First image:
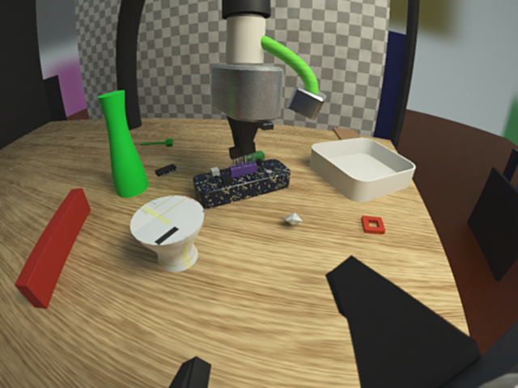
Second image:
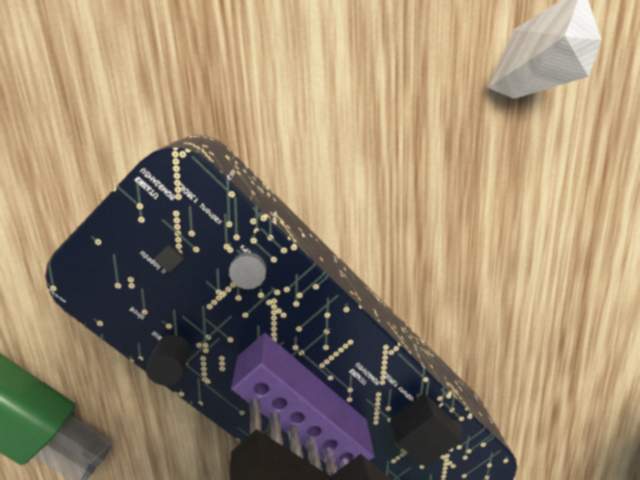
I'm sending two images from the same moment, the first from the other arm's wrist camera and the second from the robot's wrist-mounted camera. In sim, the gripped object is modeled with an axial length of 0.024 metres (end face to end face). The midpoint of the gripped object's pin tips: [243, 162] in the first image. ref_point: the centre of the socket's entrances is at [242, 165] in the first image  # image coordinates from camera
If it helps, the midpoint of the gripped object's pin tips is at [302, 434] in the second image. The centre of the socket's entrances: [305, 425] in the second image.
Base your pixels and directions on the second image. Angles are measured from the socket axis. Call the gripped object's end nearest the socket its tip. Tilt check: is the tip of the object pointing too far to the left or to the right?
left
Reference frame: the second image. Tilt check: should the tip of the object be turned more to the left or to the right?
right
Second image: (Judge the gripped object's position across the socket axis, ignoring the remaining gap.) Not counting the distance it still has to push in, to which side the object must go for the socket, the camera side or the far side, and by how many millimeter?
To the far side, 0.9 mm.
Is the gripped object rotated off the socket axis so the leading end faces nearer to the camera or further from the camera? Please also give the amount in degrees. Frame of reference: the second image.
nearer, 2.3°
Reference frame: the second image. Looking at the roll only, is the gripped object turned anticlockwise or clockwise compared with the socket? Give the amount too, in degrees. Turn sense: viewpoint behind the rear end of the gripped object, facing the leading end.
anticlockwise, 0.8°
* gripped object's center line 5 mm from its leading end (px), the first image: [243, 159]
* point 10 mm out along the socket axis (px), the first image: [242, 157]
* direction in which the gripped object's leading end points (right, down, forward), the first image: [0.06, 0.77, 0.64]
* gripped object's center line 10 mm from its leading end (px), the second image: [309, 477]
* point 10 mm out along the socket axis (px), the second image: [307, 465]
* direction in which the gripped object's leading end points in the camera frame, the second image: [-0.17, -0.36, 0.92]
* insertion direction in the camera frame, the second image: [-0.06, -0.33, 0.94]
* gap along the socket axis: 3.2 mm
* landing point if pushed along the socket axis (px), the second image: [301, 422]
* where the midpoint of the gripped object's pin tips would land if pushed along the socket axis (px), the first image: [243, 164]
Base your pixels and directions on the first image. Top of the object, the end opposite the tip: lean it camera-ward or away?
Away
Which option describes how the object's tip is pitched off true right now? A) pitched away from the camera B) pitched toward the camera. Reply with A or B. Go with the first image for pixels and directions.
A
